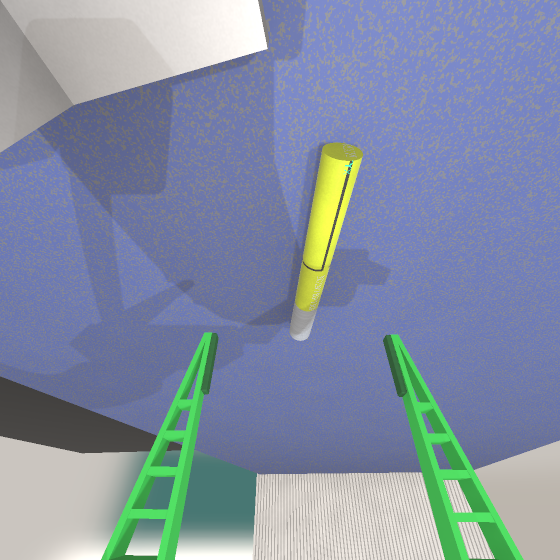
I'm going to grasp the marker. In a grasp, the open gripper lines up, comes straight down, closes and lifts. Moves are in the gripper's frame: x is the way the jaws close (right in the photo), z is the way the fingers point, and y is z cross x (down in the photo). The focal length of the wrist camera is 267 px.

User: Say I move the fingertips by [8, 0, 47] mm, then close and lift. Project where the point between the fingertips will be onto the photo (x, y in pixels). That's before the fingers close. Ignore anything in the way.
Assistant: [311, 262]

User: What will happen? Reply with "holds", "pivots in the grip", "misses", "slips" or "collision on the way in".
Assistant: holds
